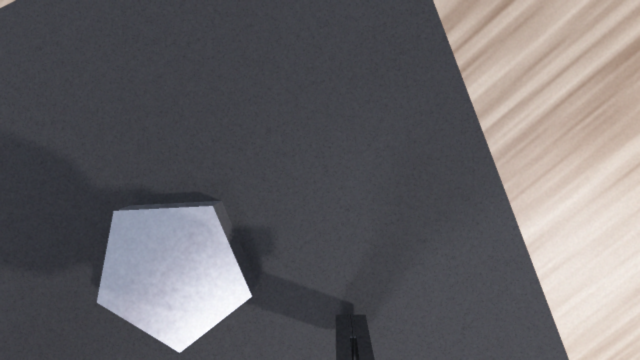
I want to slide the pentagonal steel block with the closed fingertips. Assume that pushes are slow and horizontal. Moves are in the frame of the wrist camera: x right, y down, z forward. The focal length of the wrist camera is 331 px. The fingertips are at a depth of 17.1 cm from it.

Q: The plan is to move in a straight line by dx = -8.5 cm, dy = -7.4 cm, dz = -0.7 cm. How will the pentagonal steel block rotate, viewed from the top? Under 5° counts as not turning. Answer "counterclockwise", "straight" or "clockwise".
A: counterclockwise
